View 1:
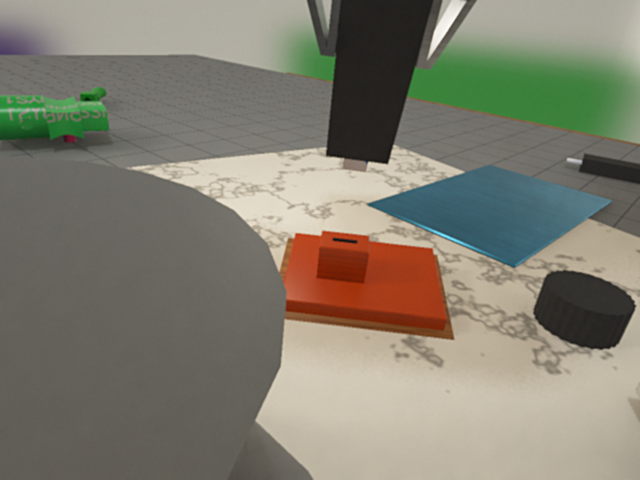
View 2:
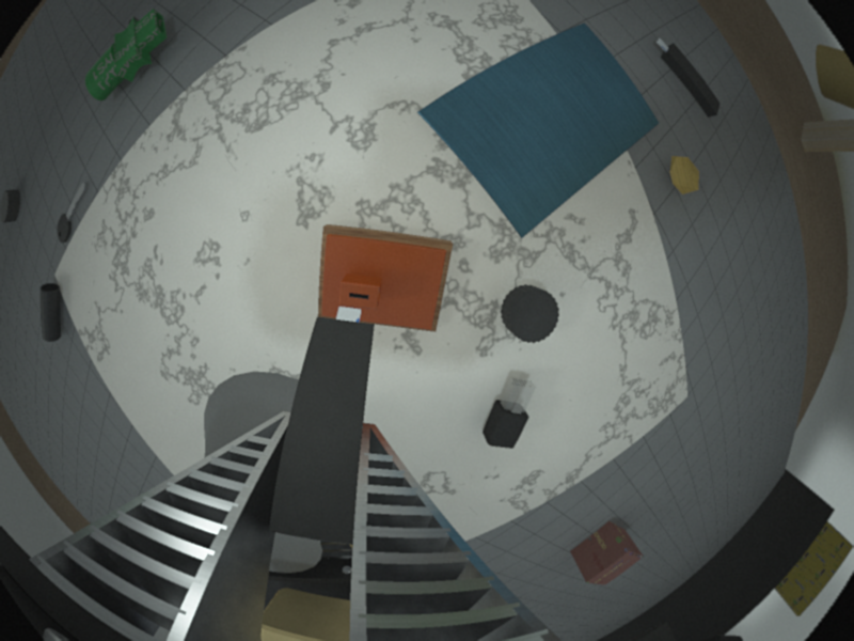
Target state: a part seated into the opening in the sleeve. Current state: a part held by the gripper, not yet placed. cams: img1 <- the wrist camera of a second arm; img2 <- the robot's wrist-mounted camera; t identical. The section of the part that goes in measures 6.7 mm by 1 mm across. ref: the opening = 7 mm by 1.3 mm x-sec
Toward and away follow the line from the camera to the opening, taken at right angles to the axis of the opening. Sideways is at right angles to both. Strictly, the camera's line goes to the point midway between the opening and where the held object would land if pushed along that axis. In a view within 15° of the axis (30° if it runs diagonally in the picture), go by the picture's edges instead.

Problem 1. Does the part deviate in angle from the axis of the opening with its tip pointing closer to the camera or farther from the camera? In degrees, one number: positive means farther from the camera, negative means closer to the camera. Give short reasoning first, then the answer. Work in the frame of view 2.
If it were straight, the part would be seen about 24° from end-on
It's seen about 46° from end-on
Its rear end leans 46 - 24 = 22° farther from the camera, so its tip points closer to the camera
Answer: -22
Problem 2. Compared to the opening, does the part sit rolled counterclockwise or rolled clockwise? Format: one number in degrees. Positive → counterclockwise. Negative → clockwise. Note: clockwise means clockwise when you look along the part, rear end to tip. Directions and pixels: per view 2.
-1
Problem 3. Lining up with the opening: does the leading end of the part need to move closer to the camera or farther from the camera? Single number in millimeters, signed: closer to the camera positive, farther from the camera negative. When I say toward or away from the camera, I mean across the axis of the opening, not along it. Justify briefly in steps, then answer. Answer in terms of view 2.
View 2: tip at (350, 309), opening at (359, 296)
View 1: tip at (354, 169), opening at (345, 240)
Let g be the gap along the axis, d the offset away from view 2's camera, and s the offset to the right in view 2
s ≈ -1.0 mm
In view 2 it looks 4.7 mm out along the axis: 0.36 g + 0.93 d + 0.01 s = 4.7
In view 1 it looks 20.0 mm out along the axis: 0.82 g - 0.56 d - 0.15 s = 20.0
Solving: g = 21.9 mm, d = -3.4 mm
Answer: -3.4
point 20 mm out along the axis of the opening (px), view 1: (352, 181)
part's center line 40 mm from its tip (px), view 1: (377, 41)
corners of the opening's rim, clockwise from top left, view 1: (333, 238), (356, 240), (356, 243), (333, 240)
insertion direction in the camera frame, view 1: [-0.07, 0.81, 0.58]
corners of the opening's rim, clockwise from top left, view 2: (349, 293), (368, 295), (368, 298), (349, 296)
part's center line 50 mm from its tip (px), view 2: (320, 475)
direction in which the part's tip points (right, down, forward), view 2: [-0.01, -0.72, 0.69]
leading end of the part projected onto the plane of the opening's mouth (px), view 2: (359, 286)
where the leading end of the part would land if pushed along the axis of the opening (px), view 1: (345, 233)
